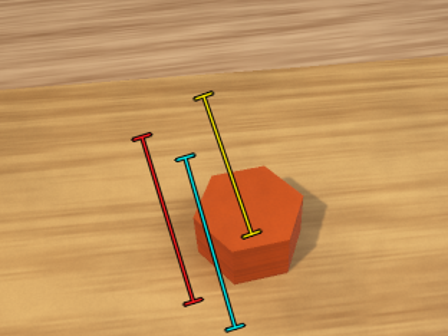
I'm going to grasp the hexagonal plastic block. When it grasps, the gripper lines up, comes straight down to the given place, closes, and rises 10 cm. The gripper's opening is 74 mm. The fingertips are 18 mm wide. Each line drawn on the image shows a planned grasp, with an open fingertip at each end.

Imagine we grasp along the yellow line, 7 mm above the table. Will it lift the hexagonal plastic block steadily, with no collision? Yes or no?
No
